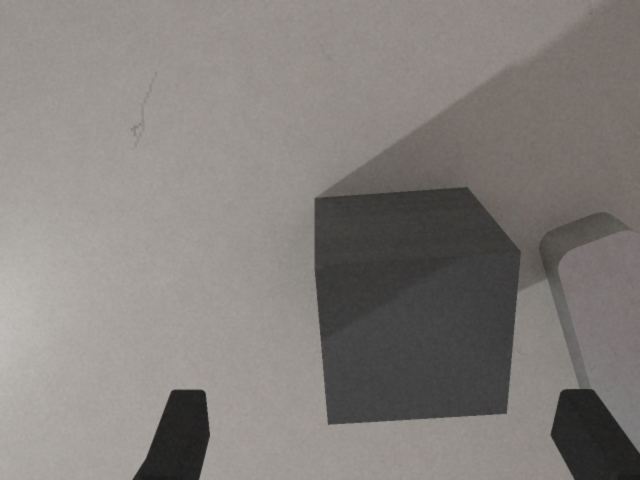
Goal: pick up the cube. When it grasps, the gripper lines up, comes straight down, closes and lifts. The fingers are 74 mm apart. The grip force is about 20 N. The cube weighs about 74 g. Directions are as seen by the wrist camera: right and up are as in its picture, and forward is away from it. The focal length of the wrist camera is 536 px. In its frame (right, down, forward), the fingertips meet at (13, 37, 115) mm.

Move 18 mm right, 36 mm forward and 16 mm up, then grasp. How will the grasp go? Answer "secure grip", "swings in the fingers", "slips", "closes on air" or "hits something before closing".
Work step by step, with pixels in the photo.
Open fingertips: (299, 315) and (561, 315)
Their height above the table: 16 mm
Way in: clear.
The fingers overlap it by 28 mm from their tips.
Width at the pads: 44 mm
Once gripped, the pads press on it about 5° from head-on.
Weight: about 74 g
Center of mass: (402, 296), 9 mm horizontally from the middle of where it's gripped
The pads can hold that.
Answer: secure grip
